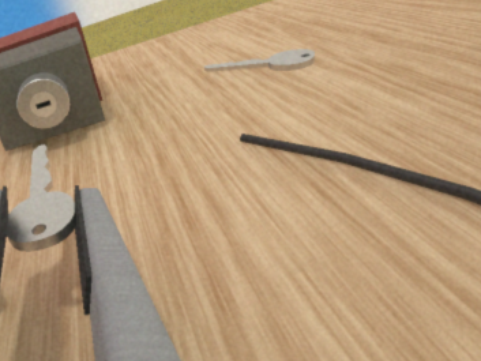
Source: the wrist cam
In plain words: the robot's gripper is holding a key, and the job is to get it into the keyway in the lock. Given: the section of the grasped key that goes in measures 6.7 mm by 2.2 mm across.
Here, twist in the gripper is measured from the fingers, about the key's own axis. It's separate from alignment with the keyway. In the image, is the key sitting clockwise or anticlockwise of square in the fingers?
anticlockwise
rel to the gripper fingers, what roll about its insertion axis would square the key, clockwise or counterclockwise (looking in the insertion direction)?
clockwise
